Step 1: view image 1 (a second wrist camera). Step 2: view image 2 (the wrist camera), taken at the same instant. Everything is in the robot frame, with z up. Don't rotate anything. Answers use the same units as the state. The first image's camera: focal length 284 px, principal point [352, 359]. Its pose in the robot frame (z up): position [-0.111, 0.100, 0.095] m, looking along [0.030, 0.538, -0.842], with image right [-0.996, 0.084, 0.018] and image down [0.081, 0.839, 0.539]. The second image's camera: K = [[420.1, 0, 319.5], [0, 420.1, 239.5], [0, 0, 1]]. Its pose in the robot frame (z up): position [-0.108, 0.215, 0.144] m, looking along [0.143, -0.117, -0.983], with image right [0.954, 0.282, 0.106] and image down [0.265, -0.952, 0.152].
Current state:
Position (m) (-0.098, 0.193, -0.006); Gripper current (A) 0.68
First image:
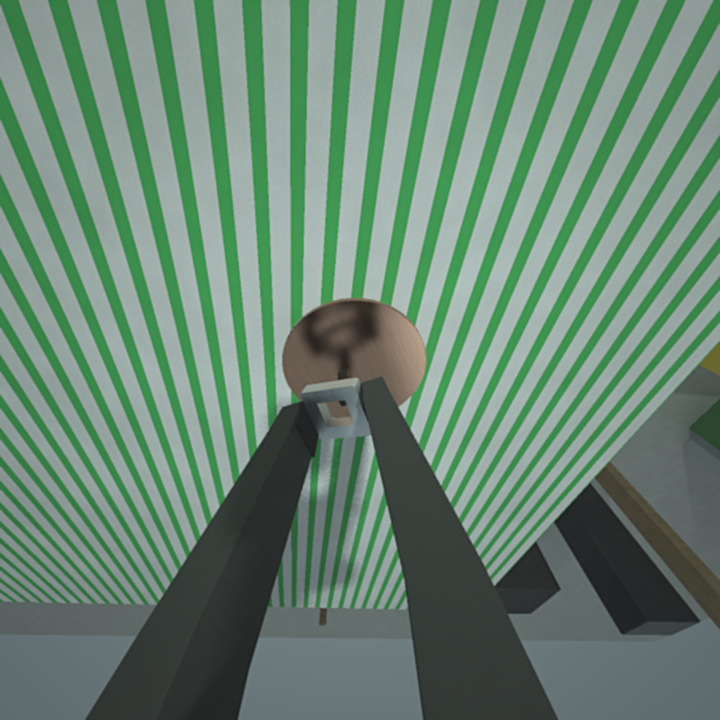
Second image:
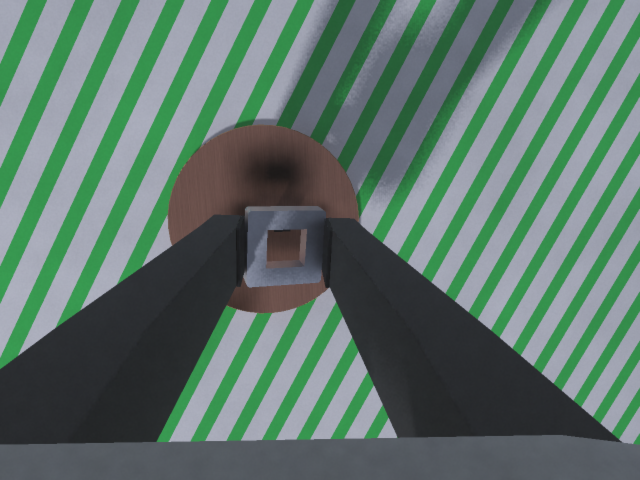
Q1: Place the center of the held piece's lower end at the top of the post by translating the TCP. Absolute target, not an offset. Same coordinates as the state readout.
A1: (-0.099, 0.199, -0.016)
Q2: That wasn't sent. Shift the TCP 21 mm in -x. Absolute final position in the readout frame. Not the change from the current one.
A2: (-0.119, 0.193, -0.006)
